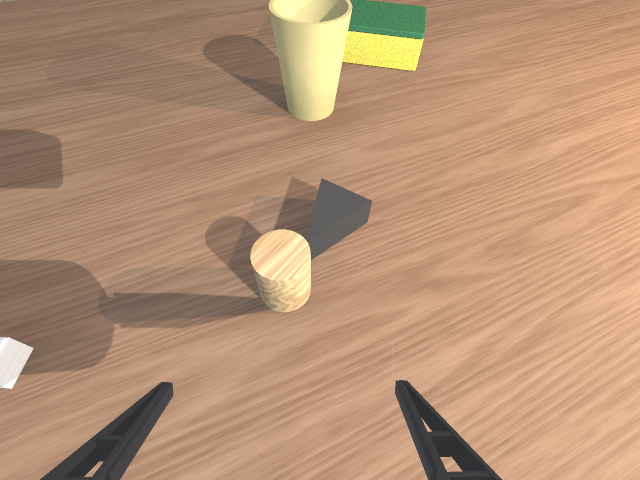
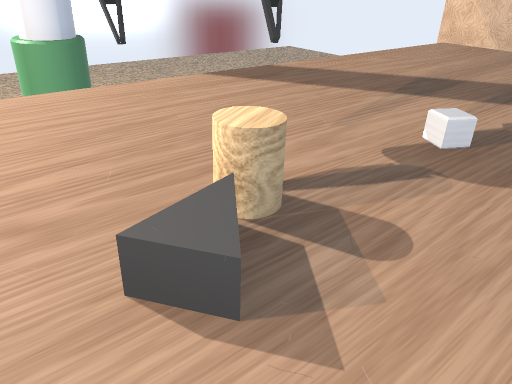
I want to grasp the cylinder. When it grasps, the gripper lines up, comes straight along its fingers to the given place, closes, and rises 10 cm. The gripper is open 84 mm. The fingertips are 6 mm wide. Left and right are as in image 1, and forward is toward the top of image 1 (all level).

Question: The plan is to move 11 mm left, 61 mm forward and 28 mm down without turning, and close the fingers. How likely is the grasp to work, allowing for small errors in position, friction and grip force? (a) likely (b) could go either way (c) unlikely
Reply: b

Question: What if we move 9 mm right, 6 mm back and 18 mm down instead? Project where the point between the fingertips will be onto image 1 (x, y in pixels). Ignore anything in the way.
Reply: (308, 412)

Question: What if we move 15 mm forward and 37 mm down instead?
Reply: (291, 369)
